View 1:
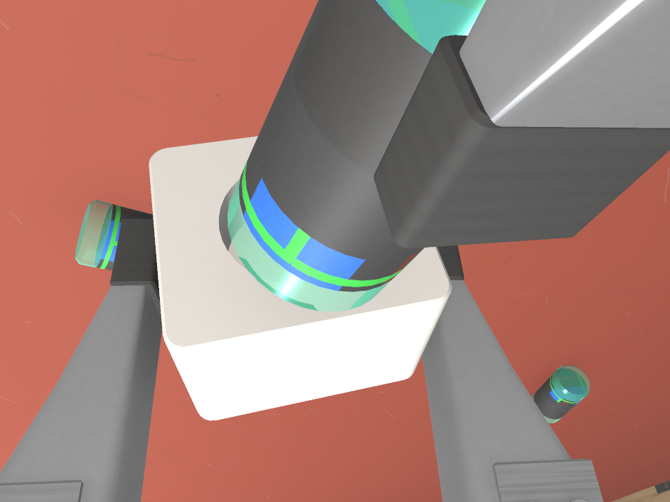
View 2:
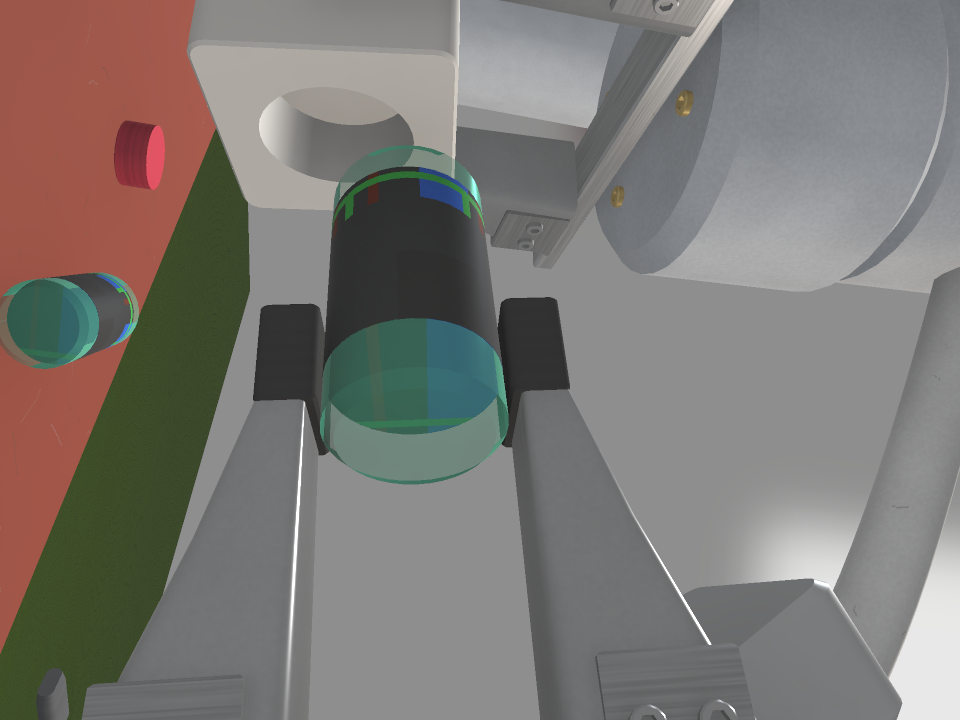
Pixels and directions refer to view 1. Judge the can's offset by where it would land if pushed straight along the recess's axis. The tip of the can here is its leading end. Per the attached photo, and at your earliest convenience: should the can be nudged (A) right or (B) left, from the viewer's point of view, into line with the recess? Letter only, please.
B

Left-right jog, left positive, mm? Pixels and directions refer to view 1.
2.2 mm

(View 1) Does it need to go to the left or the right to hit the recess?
left

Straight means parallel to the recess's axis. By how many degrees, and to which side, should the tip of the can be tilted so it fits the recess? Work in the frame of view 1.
20° to the right

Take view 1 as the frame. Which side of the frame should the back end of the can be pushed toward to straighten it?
Left

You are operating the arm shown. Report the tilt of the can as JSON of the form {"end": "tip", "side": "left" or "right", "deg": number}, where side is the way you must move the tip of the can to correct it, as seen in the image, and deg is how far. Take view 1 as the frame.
{"end": "tip", "side": "right", "deg": 20}

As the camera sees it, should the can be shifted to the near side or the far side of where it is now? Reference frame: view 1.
the far side

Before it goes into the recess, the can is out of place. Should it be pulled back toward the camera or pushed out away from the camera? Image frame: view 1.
Pushed out

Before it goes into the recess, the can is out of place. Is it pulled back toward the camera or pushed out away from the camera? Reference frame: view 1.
Pulled back
